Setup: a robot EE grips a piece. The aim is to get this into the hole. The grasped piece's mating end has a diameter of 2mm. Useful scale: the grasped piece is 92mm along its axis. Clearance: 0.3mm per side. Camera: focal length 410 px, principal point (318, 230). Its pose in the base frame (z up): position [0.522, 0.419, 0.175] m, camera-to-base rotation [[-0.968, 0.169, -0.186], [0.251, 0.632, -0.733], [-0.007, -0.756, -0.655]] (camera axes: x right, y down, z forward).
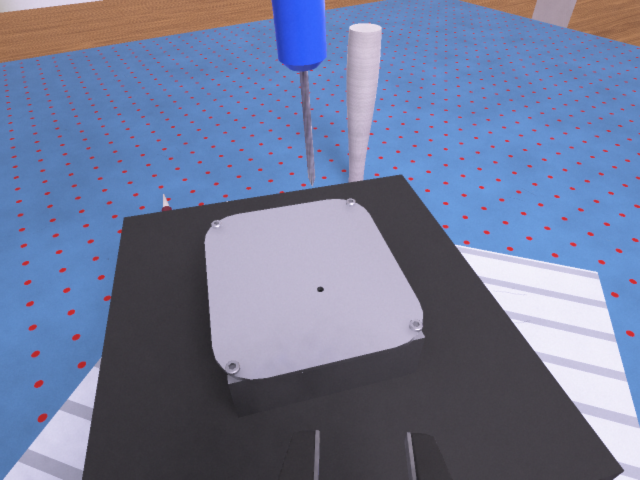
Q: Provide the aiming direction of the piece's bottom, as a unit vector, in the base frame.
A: [-0.05, 0.01, -1.00]

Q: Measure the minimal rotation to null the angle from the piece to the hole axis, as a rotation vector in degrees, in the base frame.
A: [0, -3, 0]

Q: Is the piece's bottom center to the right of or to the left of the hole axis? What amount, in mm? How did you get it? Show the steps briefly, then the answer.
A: Bottom at (312, 186), hole at (320, 289)
Gap along the axis ≈ 44.1 mm
Pushed straight in, it lands at (314, 290)
Its miss has a component of 5.8 px to the left
Scale that way ≈ 2.85 px/mm
Offset = 5.8 / 2.85 = 2.0 mm
Final answer: Left, 2.0 mm

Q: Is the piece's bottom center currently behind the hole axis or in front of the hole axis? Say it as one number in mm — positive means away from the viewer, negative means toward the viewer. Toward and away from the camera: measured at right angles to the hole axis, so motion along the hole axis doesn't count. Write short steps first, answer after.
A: Bottom at (312, 186), hole at (320, 289)
Gap along the axis ≈ 44.1 mm
Pushed straight in, it lands at (314, 290)
Its miss has a component of 0.6 px toward the viewer
Scale that way ≈ 2.17 px/mm
Offset = 0.6 / 2.17 = 0.3 mm
Final answer: -0.3

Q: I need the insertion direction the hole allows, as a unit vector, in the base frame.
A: [0.00, 0.00, -1.00]

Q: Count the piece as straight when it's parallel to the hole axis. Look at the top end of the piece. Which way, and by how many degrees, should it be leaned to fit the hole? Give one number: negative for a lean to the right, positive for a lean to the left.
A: -3°

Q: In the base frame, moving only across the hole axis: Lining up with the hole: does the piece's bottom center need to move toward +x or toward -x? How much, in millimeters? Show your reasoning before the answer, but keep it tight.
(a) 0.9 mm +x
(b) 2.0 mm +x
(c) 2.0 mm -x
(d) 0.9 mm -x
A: Move to the right ≈ 2.0 mm, along [-0.97, 0.24, 0.00]
Move away from the viewer ≈ 0.3 mm, along [-0.24, -0.97, 0.00]
x: 2.0 × -0.97 + 0.3 × -0.24 = -2.0 mm
Final answer: c

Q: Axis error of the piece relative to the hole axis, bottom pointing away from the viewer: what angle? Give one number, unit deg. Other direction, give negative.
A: 0
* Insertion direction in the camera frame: [0.01, 0.76, 0.65]
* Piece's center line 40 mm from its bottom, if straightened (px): (309, 33)
